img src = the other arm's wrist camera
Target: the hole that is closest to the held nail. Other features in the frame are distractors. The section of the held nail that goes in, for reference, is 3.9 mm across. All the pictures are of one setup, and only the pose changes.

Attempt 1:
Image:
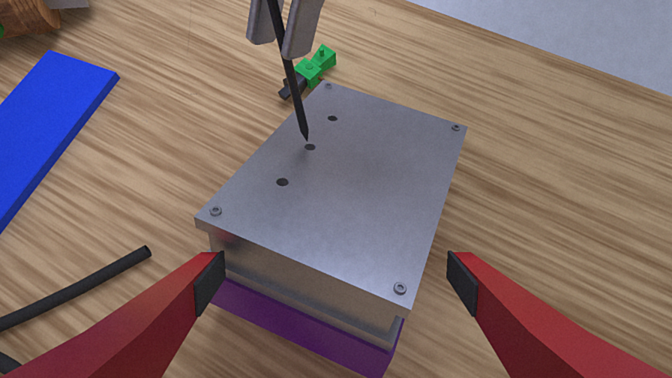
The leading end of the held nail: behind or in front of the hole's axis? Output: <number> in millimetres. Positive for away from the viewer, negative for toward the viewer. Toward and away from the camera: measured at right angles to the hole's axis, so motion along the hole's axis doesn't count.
2

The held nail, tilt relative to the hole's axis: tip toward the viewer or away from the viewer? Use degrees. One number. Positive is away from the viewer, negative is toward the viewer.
-4

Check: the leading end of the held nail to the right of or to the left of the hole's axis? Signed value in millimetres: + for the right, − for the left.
-1
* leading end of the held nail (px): (307, 141)
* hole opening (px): (310, 146)
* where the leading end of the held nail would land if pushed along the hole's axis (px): (306, 144)
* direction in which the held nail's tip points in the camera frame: [0.16, 0.75, 0.65]
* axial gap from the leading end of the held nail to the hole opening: 2 mm

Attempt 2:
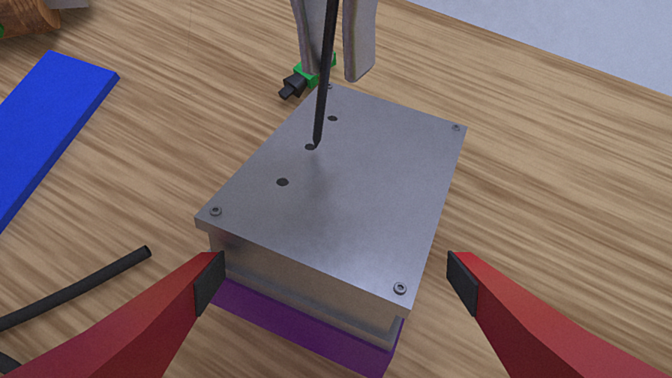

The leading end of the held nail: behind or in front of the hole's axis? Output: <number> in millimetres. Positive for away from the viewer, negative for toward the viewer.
-3

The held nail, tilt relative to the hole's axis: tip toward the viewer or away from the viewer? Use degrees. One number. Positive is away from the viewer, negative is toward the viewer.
7

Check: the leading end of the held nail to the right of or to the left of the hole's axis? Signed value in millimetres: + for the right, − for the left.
3
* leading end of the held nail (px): (315, 148)
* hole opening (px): (310, 146)
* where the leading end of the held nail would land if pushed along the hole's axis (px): (315, 151)
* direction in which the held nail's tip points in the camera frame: [-0.12, 0.61, 0.78]
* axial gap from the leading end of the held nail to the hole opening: 2 mm

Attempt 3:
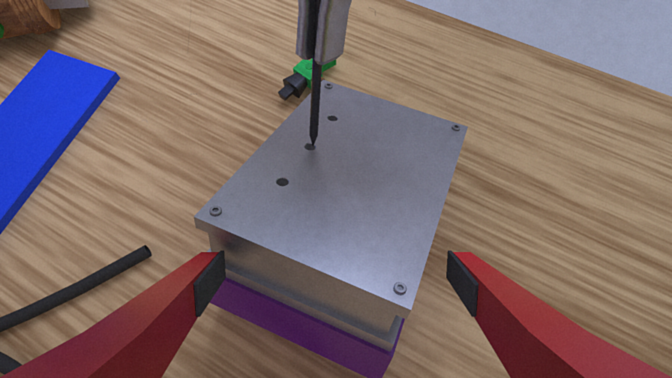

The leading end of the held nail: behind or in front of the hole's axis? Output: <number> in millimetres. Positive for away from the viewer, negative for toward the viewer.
1

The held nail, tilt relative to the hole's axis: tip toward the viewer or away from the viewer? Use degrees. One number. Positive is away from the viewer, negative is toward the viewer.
-5

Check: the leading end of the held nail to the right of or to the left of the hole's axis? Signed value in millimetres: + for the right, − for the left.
1
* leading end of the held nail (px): (313, 145)
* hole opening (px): (310, 146)
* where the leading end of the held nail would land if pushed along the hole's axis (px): (313, 145)
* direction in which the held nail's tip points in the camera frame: [-0.08, 0.76, 0.64]
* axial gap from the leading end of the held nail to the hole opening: 0 mm
